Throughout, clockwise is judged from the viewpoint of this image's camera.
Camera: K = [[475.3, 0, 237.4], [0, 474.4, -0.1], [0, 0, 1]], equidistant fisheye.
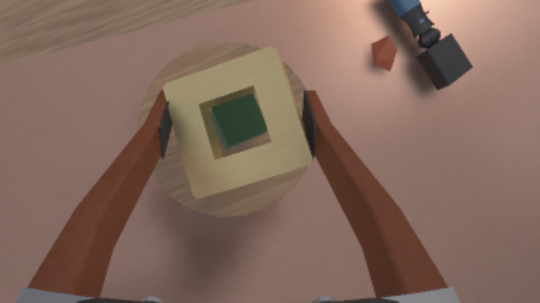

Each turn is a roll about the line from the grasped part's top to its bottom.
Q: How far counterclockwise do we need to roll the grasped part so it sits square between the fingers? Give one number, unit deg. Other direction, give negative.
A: -17
